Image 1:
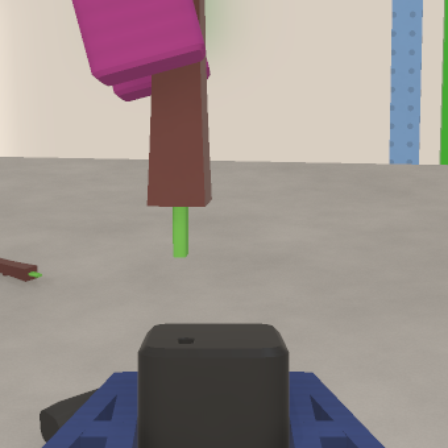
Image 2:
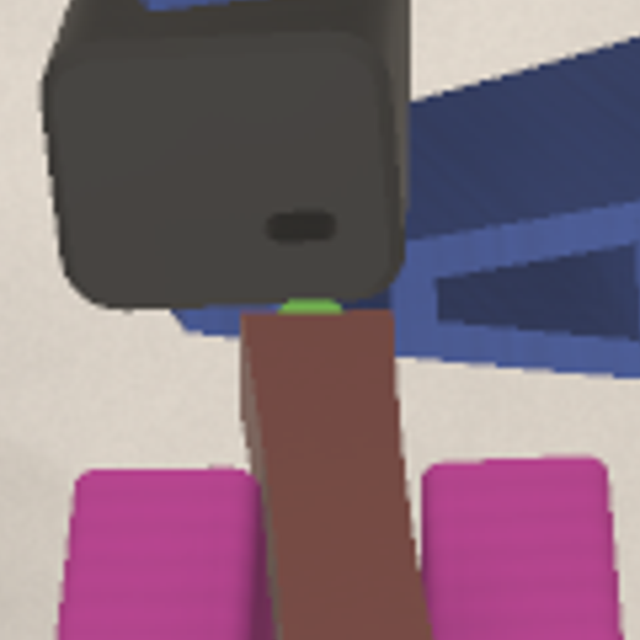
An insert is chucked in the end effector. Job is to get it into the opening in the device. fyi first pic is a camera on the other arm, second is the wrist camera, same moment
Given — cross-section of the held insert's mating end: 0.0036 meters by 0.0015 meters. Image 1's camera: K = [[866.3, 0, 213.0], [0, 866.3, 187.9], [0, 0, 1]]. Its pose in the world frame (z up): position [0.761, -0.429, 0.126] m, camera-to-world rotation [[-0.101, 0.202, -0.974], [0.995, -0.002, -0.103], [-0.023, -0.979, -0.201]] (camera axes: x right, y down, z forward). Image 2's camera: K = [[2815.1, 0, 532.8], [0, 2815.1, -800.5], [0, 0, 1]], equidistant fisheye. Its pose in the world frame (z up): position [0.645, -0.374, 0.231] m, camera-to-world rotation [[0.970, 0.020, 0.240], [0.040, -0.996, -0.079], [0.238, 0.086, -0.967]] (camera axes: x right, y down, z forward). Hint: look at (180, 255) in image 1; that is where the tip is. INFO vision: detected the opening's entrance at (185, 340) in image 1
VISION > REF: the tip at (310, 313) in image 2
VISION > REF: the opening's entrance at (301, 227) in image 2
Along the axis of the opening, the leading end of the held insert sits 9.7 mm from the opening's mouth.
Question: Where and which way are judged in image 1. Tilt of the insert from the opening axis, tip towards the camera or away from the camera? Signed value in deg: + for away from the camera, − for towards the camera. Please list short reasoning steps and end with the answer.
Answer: If it were straight, the insert would be seen about 86° from end-on
It's seen about 80° from end-on
Its back end leans 86 - 80 = 6° towards the camera, so its tip points away from the camera
Answer: 6
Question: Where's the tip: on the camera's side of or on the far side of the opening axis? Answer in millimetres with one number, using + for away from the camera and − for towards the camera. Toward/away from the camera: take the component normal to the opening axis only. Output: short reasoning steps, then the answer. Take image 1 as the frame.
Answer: Image 1: tip at (180, 255), opening at (185, 340)
Image 2: tip at (310, 313), opening at (301, 227)
Let g be the gap along the axis, d the offset away from image 1's camera, and s the offset to the right in image 1
s ≈ -0.6 mm
In image 1 it looks 9.5 mm out along the axis: 0.99 g + 0.17 d = 9.5
In image 2 it looks 0.9 mm across the axis (right is positive): -0.98 d - 0.22 s = 0.9
Solving: g = 9.7 mm, d = -0.8 mm
Answer: -0.8
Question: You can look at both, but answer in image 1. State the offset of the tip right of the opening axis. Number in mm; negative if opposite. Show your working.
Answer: Tip at (180, 255), opening at (185, 340)
Gap along the axis ≈ 9.7 mm
Pushed straight in, it lands at (180, 341)
Its miss has a component of 4.9 px left
Scale that way ≈ 8.87 px/mm
Offset = 4.9 / 8.87 = 0.6 mm
Answer: -0.6
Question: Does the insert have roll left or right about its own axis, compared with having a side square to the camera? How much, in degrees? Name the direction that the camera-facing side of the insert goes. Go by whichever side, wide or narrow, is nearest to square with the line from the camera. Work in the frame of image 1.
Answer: 8 degrees left
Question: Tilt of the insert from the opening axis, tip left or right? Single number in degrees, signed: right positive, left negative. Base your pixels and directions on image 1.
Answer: 0
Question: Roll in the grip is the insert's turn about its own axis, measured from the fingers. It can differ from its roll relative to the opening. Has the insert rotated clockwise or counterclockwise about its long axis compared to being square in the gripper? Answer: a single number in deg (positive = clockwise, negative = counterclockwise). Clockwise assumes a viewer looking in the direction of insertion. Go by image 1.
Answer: 4
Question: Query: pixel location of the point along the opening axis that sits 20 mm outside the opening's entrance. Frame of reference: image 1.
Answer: (185, 164)
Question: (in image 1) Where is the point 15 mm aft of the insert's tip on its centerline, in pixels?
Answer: (180, 121)
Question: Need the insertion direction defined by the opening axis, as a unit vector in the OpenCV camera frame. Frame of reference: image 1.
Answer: [0.00, 1.00, 0.00]
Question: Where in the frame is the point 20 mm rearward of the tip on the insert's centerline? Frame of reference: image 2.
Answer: (333, 505)
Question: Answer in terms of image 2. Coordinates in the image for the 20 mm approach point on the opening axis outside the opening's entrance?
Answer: (283, 398)
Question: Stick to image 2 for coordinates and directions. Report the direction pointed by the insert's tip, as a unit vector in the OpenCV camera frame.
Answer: [-0.13, -0.07, 0.99]
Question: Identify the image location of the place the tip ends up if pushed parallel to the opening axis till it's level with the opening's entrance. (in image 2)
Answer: (317, 235)
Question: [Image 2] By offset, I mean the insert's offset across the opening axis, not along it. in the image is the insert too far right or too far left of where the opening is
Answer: too far right
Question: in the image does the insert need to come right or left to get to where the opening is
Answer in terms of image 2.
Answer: left
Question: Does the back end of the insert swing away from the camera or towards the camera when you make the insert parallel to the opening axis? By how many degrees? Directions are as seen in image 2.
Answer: 1 degree away
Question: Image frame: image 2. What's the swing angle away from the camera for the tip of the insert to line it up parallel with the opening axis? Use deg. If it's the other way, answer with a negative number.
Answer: -1
